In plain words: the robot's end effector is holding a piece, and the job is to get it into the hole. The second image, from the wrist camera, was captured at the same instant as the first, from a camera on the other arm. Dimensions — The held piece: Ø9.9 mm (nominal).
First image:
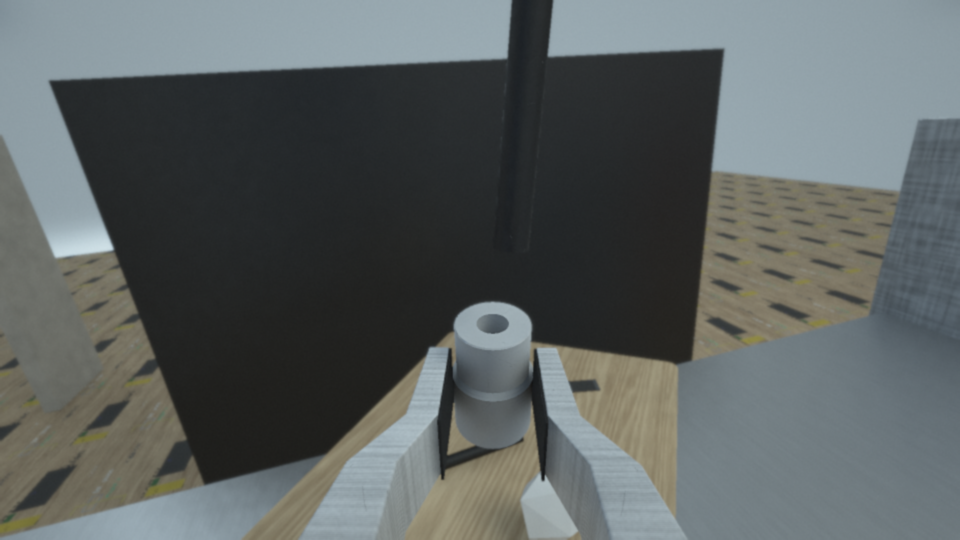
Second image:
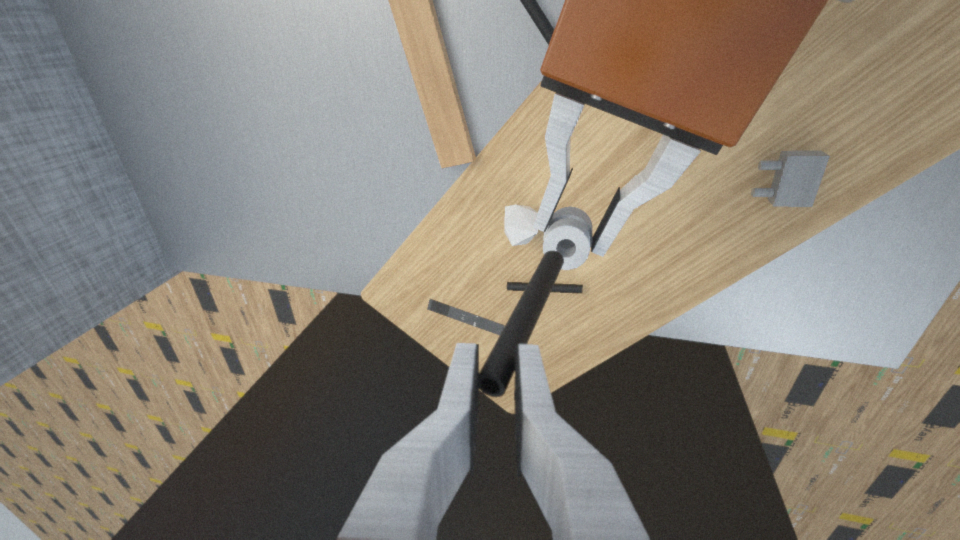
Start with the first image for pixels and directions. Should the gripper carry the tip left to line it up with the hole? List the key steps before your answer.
Tip at (510, 248), hole at (492, 323)
Gap along the axis ≈ 26.5 mm
Pushed straight in, it lands at (509, 324)
Its miss has a component of 16.3 px right
Scale that way ≈ 3.23 px/mm
Offset = 16.3 / 3.23 = 5.0 mm
Answer: yes
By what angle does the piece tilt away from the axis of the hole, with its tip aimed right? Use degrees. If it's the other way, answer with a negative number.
-4
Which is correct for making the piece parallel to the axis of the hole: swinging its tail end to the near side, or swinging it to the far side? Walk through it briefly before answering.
If it were straight, the piece would be seen about 63° from end-on
It's seen about 77° from end-on
Its tail end leans 77 - 63 = 14° to the far side, so its tip points to the near side
Answer: near side
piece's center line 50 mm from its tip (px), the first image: (528, 49)
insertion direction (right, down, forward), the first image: [0.02, 0.86, 0.50]
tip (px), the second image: (553, 259)
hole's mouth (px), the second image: (566, 248)
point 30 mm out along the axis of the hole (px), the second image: (562, 267)
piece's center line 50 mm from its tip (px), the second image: (521, 324)
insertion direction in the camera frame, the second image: [0.24, -0.34, 0.91]
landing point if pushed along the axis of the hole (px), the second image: (557, 243)
